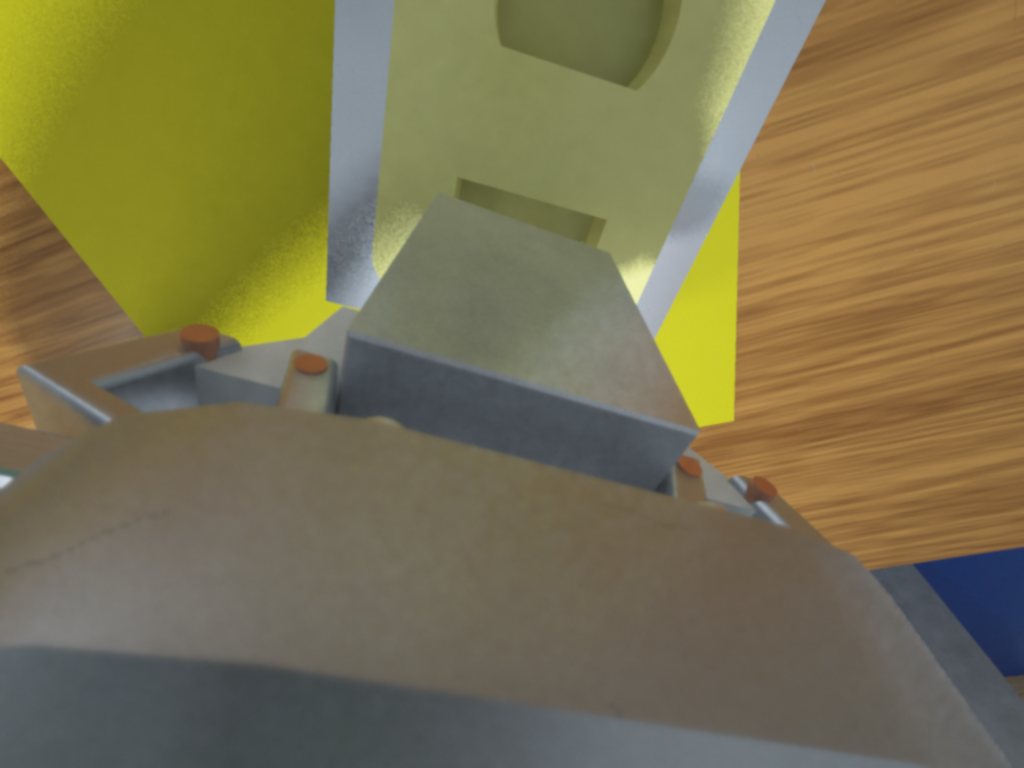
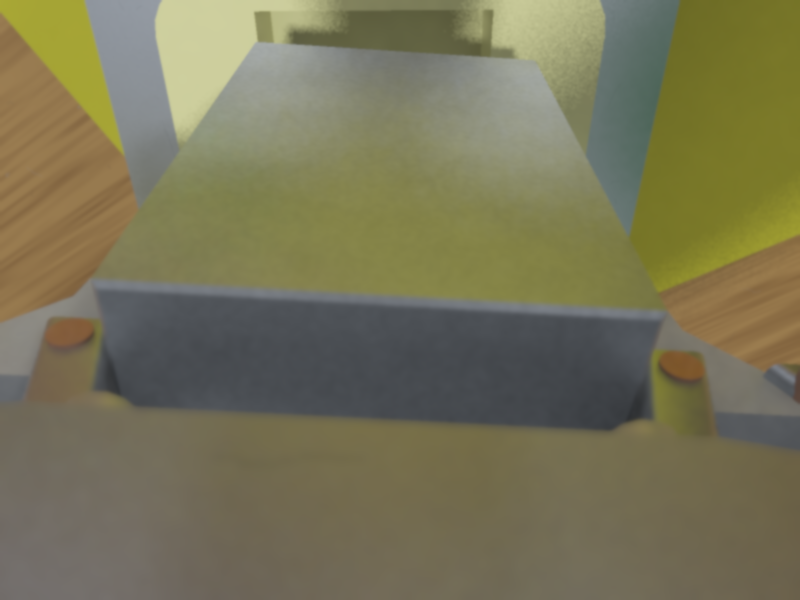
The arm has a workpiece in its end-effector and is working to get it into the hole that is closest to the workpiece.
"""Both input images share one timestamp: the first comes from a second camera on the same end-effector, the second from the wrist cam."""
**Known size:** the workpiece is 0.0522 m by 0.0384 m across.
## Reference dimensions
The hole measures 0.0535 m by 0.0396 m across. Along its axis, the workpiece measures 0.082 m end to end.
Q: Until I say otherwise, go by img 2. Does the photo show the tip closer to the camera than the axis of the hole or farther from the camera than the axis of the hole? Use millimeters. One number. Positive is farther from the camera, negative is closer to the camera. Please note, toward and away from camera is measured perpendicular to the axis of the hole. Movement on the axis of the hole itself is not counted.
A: -0.6
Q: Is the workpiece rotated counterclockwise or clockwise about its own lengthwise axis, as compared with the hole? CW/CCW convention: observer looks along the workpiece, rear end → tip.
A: Clockwise
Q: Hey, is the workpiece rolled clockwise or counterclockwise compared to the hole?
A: Clockwise
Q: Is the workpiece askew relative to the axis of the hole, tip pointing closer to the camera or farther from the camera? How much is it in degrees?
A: Farther, 0.5°
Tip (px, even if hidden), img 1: (506, 282)
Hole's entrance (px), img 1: (518, 253)
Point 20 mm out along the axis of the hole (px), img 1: (518, 273)
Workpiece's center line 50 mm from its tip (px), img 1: (501, 370)
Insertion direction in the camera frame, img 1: [0.02, -0.56, 0.83]
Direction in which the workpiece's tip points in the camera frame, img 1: [0.01, -0.57, 0.82]
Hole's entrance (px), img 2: (376, 98)
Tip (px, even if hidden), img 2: (390, 147)
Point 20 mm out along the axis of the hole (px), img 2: (373, 129)
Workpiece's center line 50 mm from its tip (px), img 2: (383, 282)
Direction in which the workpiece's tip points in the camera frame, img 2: [0.01, -0.57, 0.82]
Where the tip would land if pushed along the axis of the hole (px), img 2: (392, 96)
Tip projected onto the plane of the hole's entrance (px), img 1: (508, 251)
